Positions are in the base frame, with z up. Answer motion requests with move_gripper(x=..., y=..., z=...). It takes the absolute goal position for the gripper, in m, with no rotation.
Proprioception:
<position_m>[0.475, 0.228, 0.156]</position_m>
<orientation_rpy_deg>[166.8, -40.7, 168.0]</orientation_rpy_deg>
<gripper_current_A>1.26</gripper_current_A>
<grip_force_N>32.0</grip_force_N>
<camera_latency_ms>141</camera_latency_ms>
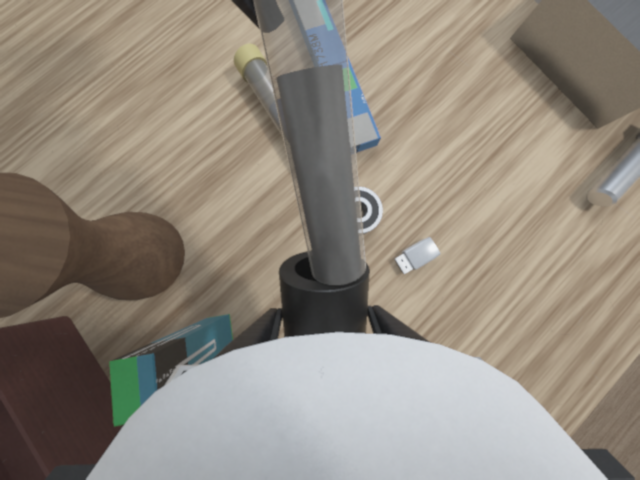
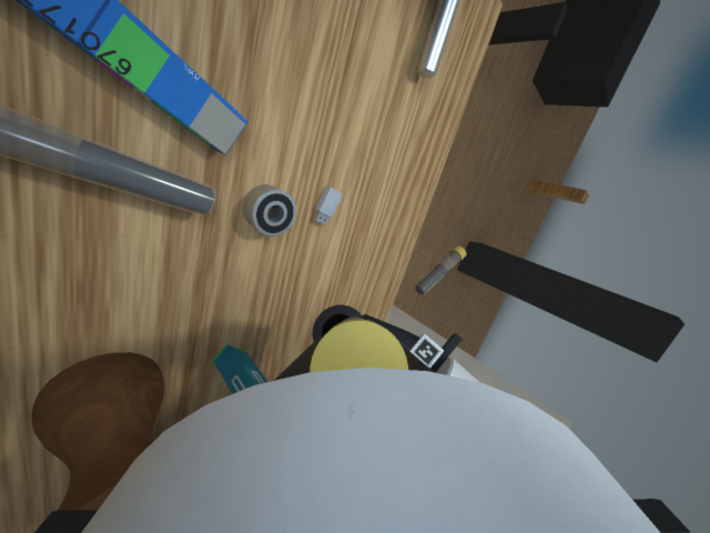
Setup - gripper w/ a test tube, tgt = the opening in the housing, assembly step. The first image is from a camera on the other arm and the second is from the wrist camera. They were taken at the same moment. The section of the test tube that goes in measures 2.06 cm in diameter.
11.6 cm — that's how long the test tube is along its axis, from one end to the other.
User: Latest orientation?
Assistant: [166.8, -40.7, 168.0]
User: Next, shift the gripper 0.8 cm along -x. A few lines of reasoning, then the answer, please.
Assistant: Now at [0.475, 0.228, 0.156]
Move by [-0.008, 0.000, 0.000]
x: 0.475 - 0.008 = 0.467
y: 0.228 + 0.000 = 0.228
z: 0.156 + 0.000 = 0.156
Answer: move_gripper(x=0.467, y=0.228, z=0.156)
